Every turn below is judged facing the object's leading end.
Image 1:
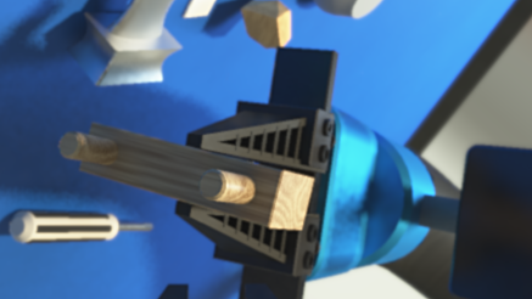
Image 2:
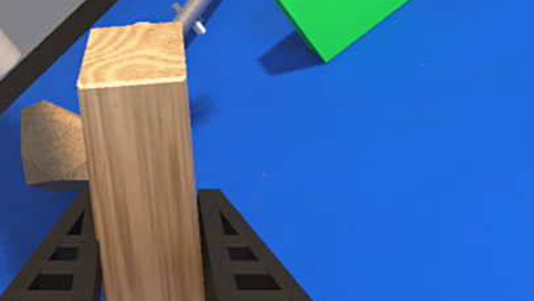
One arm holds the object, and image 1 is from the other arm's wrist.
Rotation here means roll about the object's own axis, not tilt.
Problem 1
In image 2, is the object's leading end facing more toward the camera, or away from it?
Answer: Away
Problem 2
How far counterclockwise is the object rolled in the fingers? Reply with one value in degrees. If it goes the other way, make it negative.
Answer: -5
